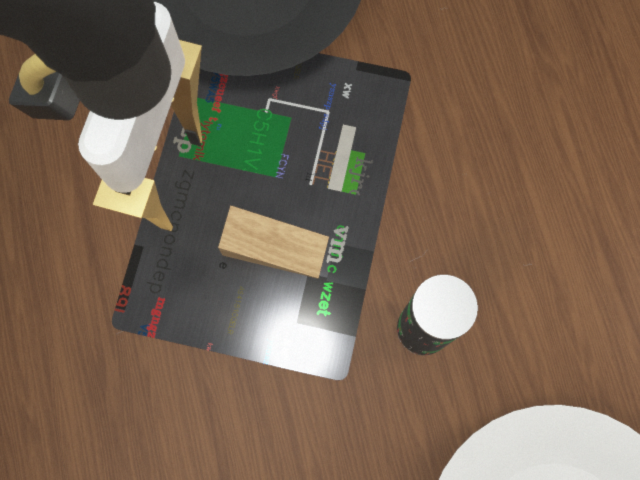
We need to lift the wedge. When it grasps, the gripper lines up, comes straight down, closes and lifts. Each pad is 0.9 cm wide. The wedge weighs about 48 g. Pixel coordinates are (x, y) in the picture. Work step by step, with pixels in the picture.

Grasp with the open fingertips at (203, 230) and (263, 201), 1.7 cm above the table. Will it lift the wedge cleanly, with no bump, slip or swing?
Way in: clear.
The fingers overlap it by 1.6 cm from their tips.
They meet a corner or a slope.
That's too steep for friction to hold.
Answer: No
